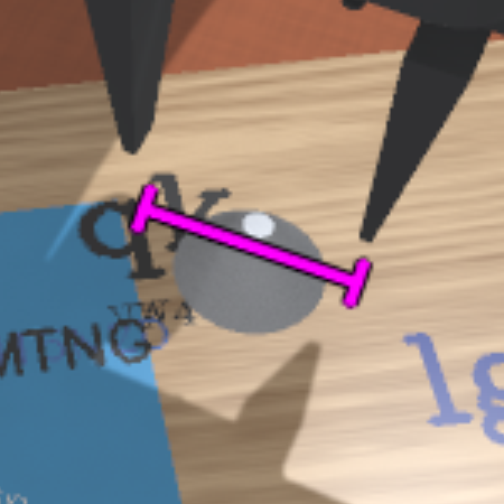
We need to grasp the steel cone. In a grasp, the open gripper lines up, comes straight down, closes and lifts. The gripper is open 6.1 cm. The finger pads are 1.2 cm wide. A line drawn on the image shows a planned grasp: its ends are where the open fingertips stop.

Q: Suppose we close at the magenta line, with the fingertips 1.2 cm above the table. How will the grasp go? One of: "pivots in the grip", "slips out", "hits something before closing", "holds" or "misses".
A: slips out
